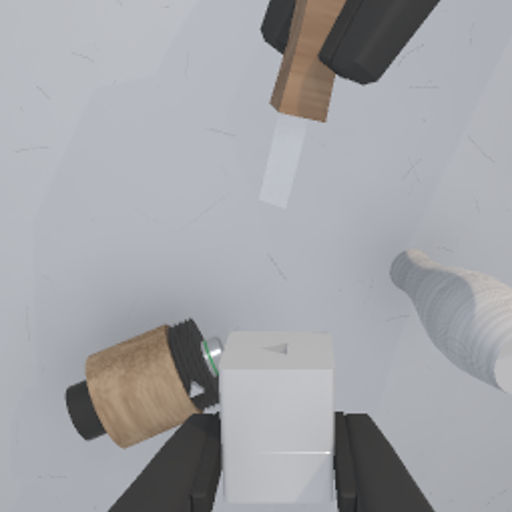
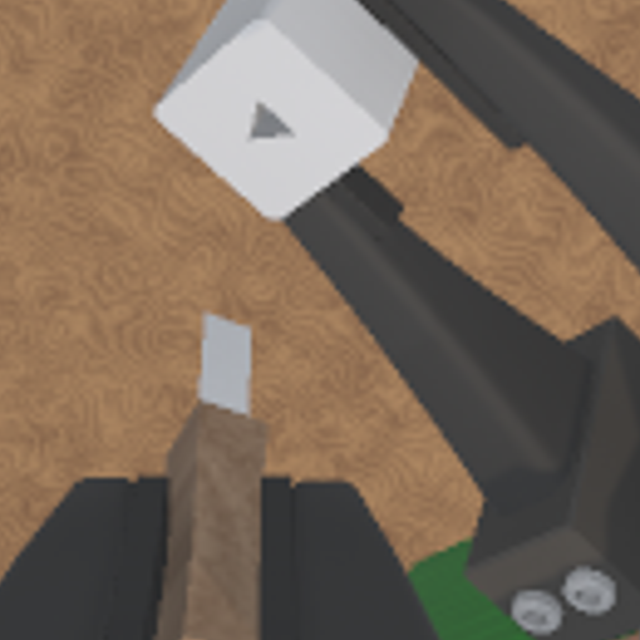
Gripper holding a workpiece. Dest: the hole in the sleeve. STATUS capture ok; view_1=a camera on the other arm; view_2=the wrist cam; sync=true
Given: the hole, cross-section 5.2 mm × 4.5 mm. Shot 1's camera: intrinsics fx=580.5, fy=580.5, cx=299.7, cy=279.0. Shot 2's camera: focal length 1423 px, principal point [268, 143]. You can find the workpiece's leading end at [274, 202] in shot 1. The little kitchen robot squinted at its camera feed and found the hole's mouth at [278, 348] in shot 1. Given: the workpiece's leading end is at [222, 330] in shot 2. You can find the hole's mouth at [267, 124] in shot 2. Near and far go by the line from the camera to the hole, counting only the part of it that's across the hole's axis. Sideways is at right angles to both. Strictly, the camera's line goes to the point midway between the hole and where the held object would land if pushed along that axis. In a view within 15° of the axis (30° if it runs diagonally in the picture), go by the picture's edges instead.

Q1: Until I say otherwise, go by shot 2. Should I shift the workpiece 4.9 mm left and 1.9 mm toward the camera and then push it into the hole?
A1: Not yet. Tilt the workpiece's back end 14 degrees left and 11 degrees away from the camera, pivoting on its tip. Twist it 16 degrees clockwise, as seen from its back end. Then make that move, and push it straight in.

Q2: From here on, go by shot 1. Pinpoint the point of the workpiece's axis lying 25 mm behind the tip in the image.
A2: [318, 26]

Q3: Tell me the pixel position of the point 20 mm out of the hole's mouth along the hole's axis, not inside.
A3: [277, 232]

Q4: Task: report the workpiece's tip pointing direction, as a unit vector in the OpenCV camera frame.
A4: [-0.25, 0.88, 0.41]

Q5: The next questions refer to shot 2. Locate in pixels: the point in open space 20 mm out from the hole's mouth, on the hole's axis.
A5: [199, 250]

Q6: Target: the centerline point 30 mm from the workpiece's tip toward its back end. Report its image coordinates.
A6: [207, 610]

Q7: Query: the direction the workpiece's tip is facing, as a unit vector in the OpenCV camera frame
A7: [0.01, -0.53, 0.85]

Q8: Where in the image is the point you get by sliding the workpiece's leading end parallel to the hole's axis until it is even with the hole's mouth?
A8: [304, 160]

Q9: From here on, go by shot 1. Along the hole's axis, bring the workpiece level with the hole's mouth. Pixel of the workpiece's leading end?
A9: [276, 360]
